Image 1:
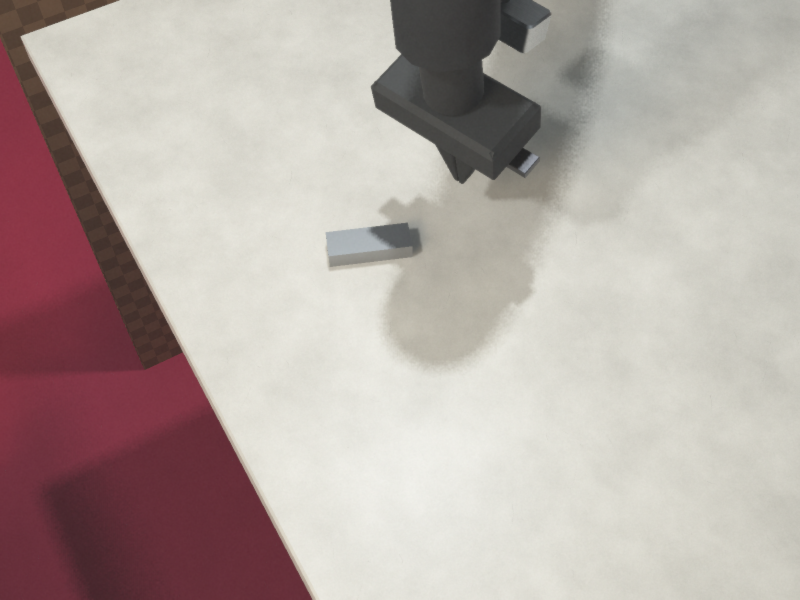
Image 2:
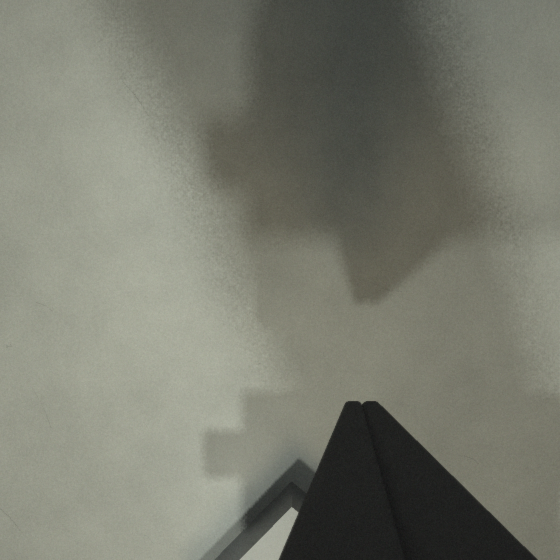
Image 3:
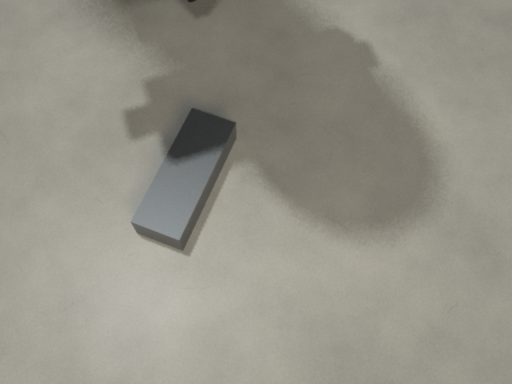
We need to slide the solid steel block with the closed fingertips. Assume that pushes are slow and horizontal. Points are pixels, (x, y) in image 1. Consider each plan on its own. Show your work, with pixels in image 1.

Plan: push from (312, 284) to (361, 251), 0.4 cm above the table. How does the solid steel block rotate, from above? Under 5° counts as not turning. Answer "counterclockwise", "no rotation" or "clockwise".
Center of mass: (368, 244)
The line of the push goes through the center of mass.
The fingertip meets that side 58° from head-on, so it slides along it, and the force ends up left of the center of mass.
That turns it clockwise.
Answer: clockwise

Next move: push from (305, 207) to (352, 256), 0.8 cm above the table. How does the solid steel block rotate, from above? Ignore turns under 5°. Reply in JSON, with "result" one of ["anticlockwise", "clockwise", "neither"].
Center of mass: (368, 244)
Looking along the push, its line passes 1.7 cm right of the center of mass.
Pushing on the right turns it counterclockwise.
Answer: {"result": "anticlockwise"}

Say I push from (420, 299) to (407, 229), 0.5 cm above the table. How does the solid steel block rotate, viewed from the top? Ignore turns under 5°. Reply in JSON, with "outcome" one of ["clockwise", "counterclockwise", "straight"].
Center of mass: (368, 244)
Looking along the push, its line passes 3.2 cm right of the center of mass.
Pushing on the right turns it counterclockwise.
Answer: {"outcome": "counterclockwise"}

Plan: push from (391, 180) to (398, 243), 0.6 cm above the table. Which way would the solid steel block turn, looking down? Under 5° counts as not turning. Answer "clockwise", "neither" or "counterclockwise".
Center of mass: (368, 244)
Looking along the push, its line passes 2.3 cm left of the center of mass.
Pushing on the left turns it clockwise.
Answer: clockwise

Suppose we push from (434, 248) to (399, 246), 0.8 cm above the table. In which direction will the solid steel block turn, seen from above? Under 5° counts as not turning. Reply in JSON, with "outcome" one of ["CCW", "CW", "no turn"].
Center of mass: (368, 244)
The line of the push goes through the center of mass.
That leaves almost no lever to turn it.
Answer: {"outcome": "no turn"}

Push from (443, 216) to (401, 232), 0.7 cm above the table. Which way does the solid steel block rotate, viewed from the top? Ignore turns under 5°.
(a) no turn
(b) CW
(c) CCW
Center of mass: (368, 244)
The line of the push goes through the center of mass.
That leaves almost no lever to turn it.
Answer: a

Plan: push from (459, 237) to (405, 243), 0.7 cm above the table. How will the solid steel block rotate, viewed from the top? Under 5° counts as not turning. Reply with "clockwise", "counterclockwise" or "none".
Center of mass: (368, 244)
Looking along the push, its line passes 0.4 cm left of the center of mass.
That leaves almost no lever to turn it.
Answer: none

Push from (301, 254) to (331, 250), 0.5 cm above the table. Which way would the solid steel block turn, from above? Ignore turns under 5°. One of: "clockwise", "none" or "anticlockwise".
Center of mass: (368, 244)
The line of the push goes through the center of mass.
That leaves almost no lever to turn it.
Answer: none
